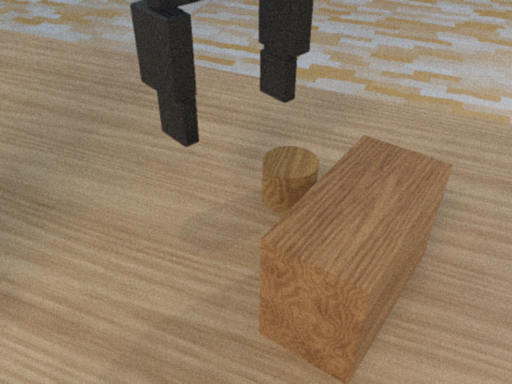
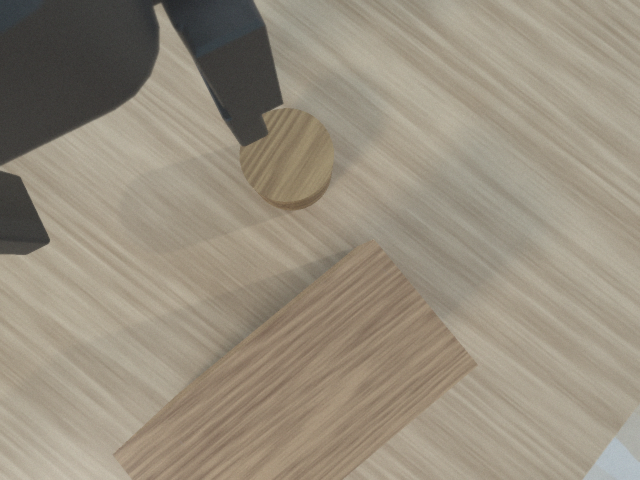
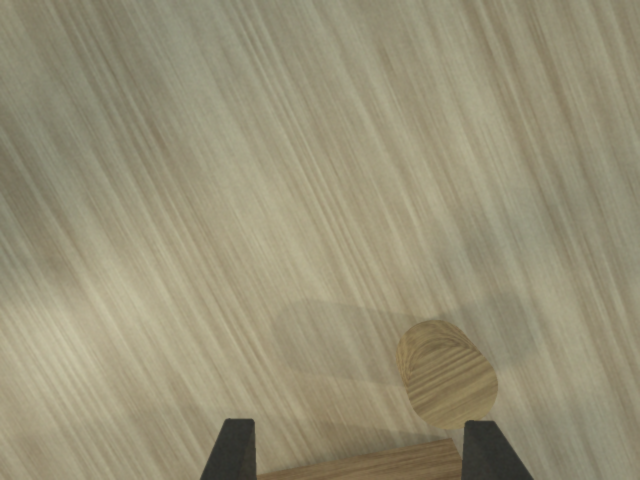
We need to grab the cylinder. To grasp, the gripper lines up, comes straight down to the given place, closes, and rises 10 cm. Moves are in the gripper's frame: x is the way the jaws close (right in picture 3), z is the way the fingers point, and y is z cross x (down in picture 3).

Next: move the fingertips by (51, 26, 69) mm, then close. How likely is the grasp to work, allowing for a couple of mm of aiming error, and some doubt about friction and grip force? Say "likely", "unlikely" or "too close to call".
too close to call
